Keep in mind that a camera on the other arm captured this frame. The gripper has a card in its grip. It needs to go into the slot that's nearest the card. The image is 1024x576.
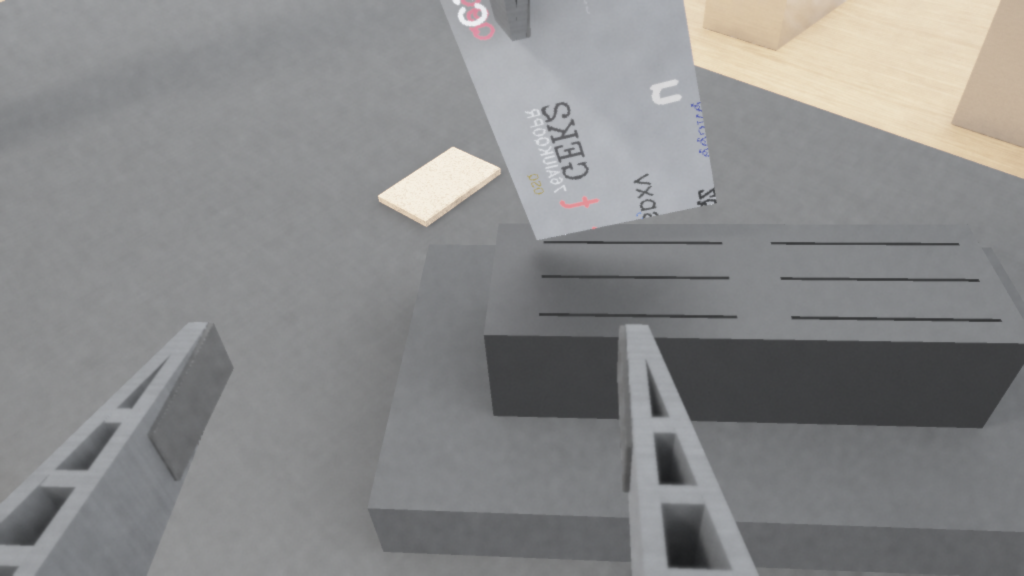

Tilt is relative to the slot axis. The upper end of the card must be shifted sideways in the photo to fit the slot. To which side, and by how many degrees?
Right, 14°
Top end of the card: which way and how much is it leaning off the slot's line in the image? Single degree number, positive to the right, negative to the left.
-14°
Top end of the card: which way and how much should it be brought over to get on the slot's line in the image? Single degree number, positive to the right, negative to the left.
14°
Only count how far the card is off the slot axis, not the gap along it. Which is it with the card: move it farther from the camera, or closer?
Move it farther from the camera, 1.5 mm.
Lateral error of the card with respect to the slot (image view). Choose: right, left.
Left
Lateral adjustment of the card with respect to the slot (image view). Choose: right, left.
Right
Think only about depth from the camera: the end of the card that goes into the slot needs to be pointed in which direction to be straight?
Toward the camera
